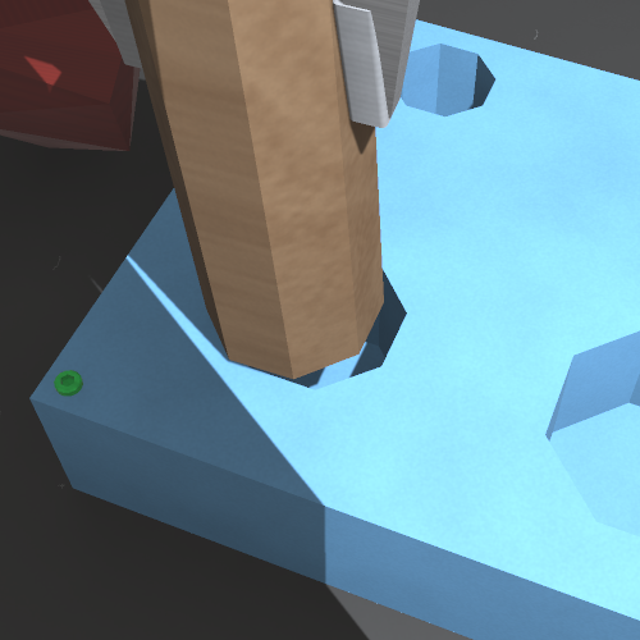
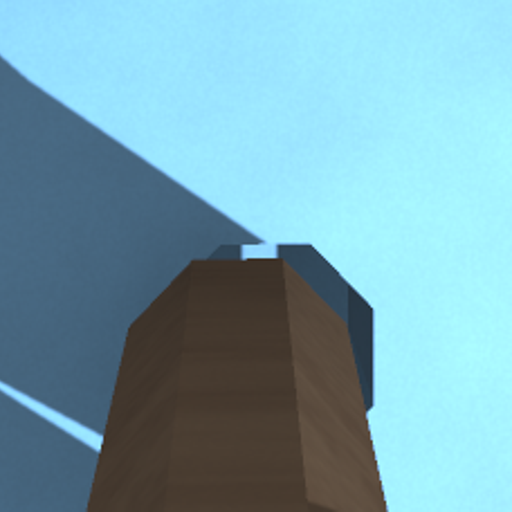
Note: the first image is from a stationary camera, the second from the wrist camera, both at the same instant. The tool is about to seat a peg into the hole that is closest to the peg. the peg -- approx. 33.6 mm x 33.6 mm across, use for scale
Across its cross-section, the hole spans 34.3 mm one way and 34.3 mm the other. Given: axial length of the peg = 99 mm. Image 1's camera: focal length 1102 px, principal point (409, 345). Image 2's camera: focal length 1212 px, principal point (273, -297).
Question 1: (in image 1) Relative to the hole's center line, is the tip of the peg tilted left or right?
Right
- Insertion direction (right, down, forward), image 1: [-0.03, 0.57, 0.82]
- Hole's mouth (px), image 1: (316, 313)
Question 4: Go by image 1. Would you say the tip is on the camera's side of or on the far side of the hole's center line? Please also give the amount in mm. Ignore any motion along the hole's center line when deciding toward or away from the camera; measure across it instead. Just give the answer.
1.0 mm to the far side
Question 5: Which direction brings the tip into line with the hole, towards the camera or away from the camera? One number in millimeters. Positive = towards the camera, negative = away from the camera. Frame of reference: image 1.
1.0
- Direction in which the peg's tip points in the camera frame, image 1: [0.01, 0.58, 0.81]
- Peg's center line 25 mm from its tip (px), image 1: (283, 227)
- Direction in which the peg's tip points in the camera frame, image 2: [-0.03, 0.11, 0.99]
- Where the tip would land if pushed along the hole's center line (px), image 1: (296, 311)
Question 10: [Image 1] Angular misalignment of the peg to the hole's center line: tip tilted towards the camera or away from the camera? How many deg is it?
1° towards
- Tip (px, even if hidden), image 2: (237, 370)
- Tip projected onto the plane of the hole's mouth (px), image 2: (237, 367)
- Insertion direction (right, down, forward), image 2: [-0.07, 0.11, 0.99]
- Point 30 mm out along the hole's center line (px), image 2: (279, 456)
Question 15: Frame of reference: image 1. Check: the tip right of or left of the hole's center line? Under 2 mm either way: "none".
Left
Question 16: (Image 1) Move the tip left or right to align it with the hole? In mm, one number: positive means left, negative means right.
-4.2
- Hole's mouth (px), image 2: (264, 359)
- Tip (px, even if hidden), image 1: (295, 309)
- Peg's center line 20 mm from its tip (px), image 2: (237, 432)
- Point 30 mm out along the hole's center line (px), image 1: (310, 217)
